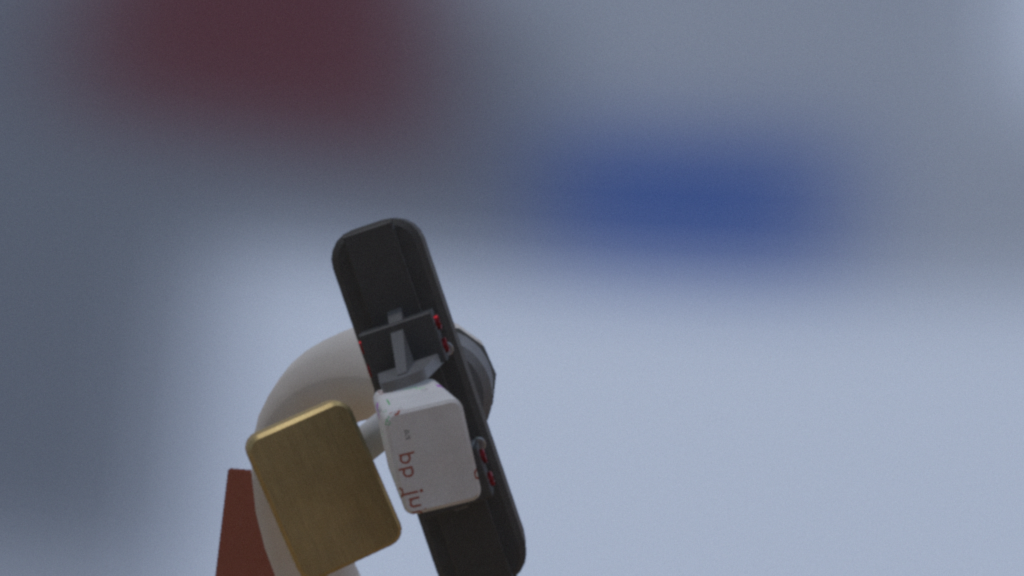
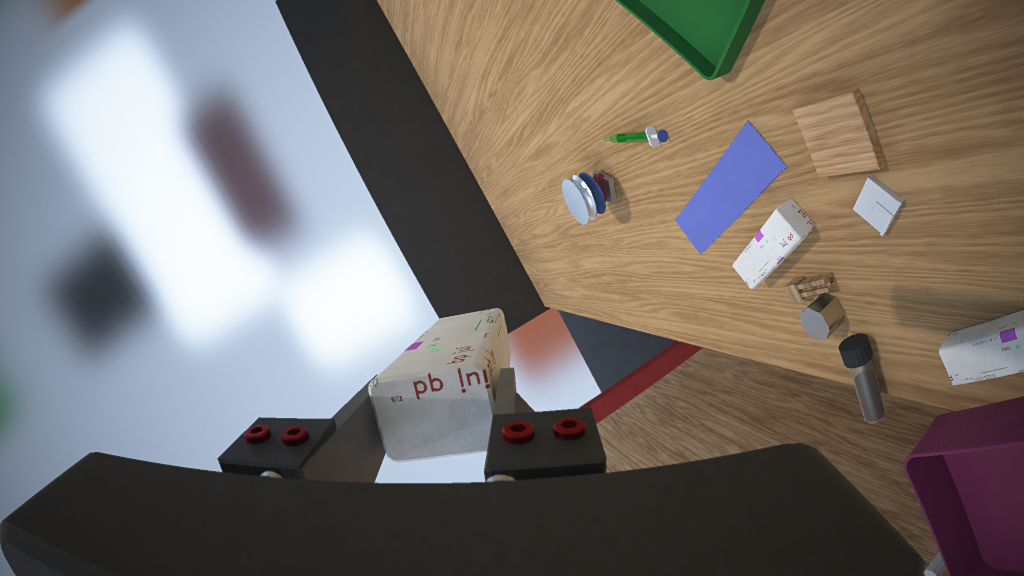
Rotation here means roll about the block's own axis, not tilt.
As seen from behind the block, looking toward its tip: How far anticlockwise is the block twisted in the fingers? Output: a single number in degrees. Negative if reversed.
6.3
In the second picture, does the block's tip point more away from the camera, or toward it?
Away
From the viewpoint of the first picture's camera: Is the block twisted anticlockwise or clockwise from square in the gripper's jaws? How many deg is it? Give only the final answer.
Clockwise, 6.3 degrees
